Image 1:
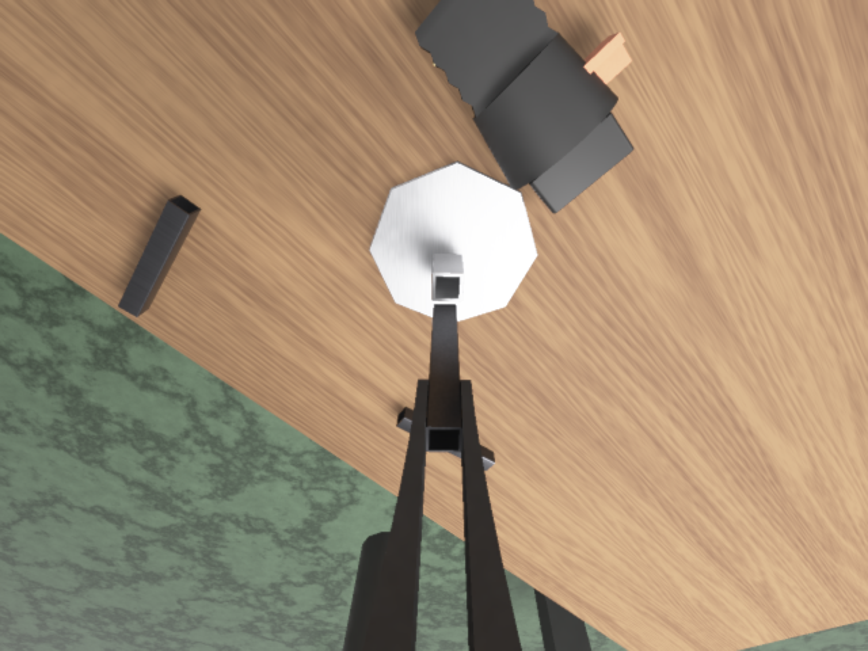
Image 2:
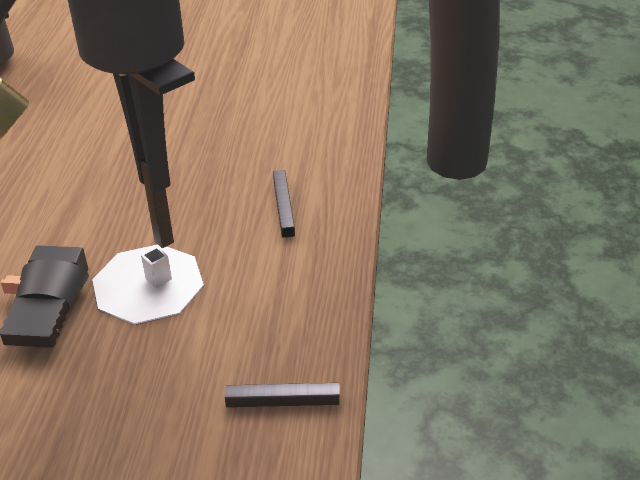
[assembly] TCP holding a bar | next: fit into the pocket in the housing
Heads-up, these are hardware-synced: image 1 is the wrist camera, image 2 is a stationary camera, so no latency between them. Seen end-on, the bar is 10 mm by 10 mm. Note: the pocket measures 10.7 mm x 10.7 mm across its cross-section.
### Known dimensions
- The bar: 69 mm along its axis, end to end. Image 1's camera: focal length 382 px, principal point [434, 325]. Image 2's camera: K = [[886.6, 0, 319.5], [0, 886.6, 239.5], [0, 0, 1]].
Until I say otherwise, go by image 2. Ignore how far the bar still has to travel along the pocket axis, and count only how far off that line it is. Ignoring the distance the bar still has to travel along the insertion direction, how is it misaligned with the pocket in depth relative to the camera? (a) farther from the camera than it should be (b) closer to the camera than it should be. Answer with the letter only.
a

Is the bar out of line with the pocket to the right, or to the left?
right

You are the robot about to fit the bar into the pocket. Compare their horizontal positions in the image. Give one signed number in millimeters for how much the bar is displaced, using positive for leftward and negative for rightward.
-8.1 mm
